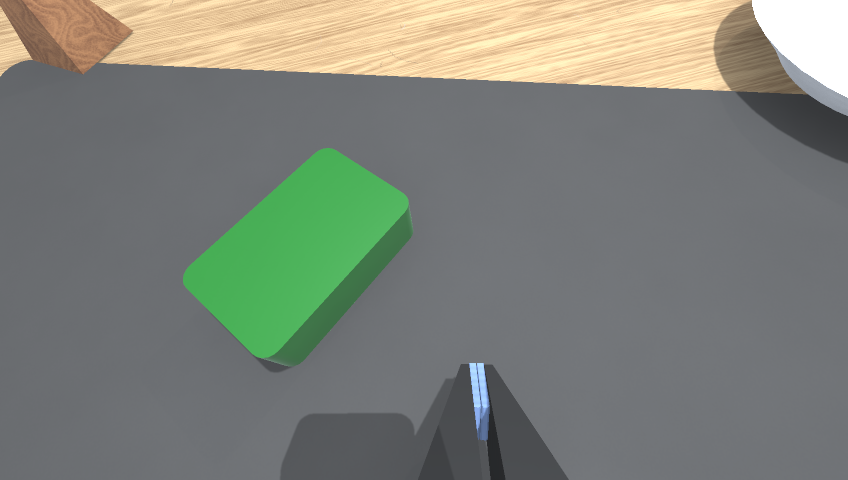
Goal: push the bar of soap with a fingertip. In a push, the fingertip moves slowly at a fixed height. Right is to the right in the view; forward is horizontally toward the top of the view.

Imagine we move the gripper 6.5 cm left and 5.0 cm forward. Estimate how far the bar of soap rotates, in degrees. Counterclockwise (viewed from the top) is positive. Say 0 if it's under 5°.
0

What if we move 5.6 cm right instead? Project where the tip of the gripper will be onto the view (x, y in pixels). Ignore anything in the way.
(649, 377)

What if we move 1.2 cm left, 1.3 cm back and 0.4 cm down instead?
(439, 420)

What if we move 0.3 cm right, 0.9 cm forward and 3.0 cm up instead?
(494, 332)

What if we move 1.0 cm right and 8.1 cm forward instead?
(487, 176)
